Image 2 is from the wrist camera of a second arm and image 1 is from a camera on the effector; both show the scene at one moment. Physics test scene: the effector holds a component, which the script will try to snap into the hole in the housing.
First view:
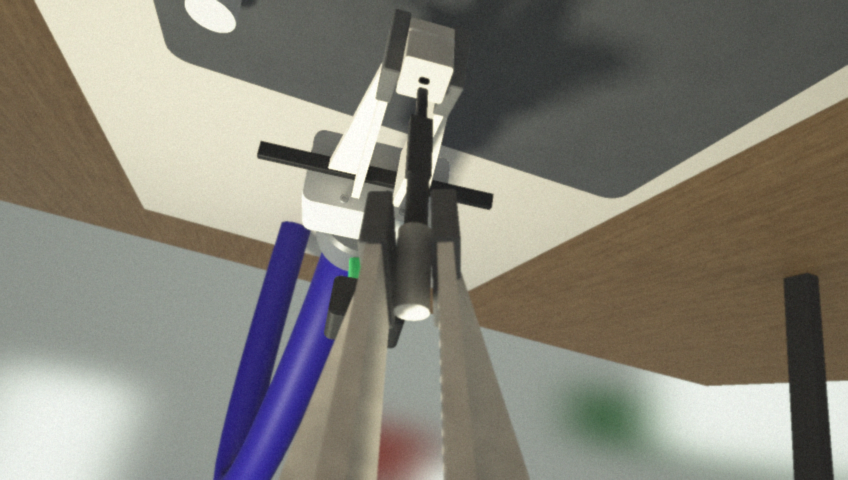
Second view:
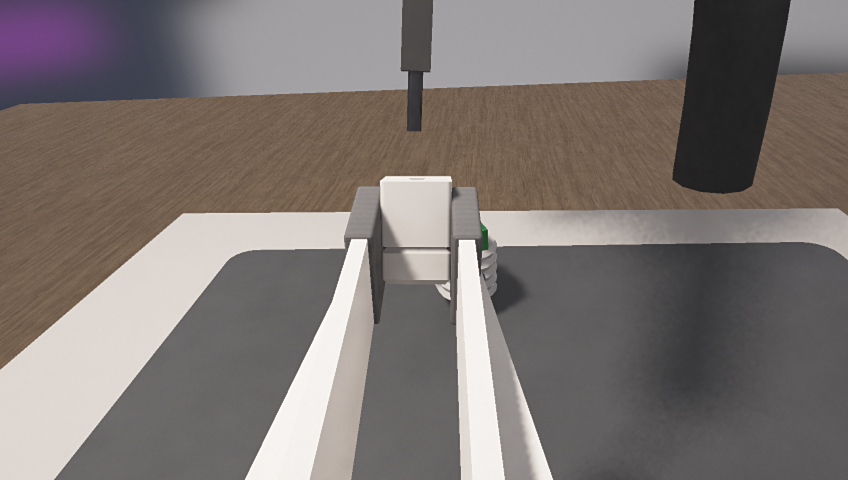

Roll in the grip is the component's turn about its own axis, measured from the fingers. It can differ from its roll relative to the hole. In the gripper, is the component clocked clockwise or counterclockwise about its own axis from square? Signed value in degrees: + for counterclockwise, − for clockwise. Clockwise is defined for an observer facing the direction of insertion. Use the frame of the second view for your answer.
-17
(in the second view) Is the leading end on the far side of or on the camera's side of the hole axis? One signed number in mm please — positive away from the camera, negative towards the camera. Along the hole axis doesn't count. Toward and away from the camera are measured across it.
4.3
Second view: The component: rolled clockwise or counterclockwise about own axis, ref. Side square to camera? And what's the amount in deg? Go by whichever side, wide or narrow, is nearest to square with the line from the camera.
Unclear from this view: probably between 27° clockwise and 5° counterclockwise. A closer look or another angle would help.
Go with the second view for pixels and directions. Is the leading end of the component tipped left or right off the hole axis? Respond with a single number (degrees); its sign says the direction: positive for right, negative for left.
-2
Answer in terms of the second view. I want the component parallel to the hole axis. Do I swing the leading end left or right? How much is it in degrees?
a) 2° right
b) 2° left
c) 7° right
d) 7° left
a
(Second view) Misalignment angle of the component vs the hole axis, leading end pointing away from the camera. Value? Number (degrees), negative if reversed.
1
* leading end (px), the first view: [422, 90]
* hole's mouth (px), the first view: [424, 80]
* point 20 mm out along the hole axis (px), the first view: [420, 120]
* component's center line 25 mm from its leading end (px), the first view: [419, 147]
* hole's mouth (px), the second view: [417, 178]
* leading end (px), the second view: [413, 131]
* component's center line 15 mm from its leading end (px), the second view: [415, 65]
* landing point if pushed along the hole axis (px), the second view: [414, 177]
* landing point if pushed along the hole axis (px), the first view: [424, 69]
